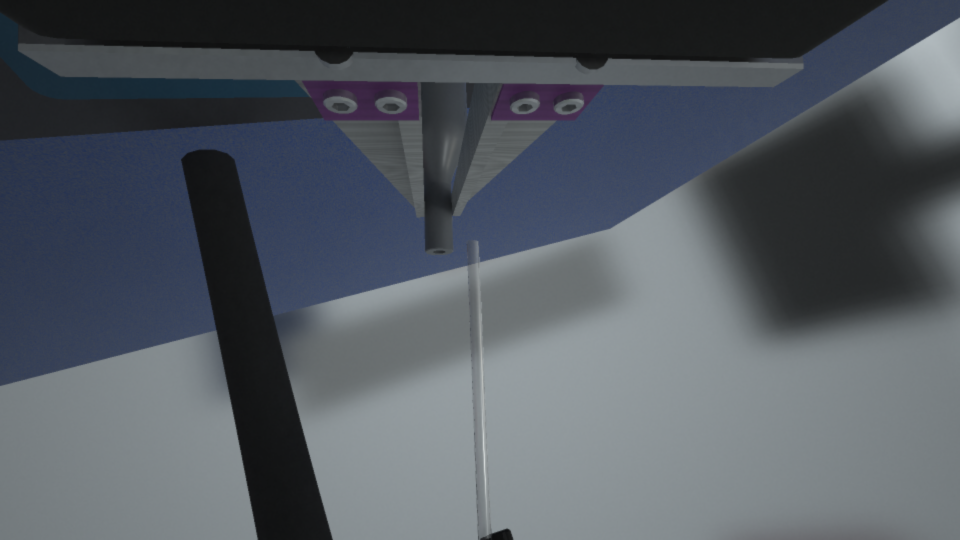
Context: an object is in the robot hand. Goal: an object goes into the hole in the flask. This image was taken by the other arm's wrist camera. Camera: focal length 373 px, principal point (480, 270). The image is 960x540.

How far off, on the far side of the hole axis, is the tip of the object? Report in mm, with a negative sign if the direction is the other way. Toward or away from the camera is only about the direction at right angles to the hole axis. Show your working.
Tip at (472, 241), hole at (439, 252)
Gap along the axis ≈ 2.9 mm
Pushed straight in, it lands at (472, 234)
Its miss has a component of 16.4 px to the near side
Scale that way ≈ 0.64 px/mm
Offset = 16.4 / 0.64 = 25.6 mm
Answer: -25.6
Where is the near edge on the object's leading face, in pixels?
(472, 240)
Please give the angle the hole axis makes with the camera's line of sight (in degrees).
76
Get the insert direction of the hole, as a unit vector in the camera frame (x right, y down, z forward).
[-0.05, -0.98, 0.19]
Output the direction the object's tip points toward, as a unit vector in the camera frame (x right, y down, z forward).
[-0.04, -0.98, 0.19]
